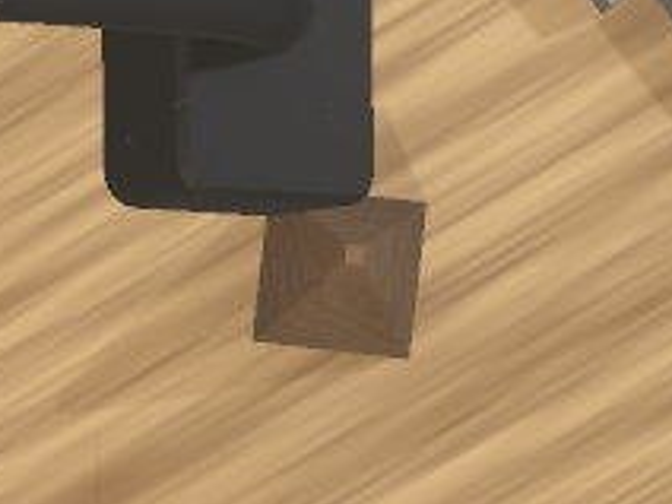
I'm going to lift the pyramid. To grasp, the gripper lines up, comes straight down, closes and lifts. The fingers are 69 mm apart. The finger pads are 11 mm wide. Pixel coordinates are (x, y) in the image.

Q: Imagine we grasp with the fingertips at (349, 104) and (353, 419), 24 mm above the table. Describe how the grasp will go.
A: It's held firmly, and lifts cleanly.
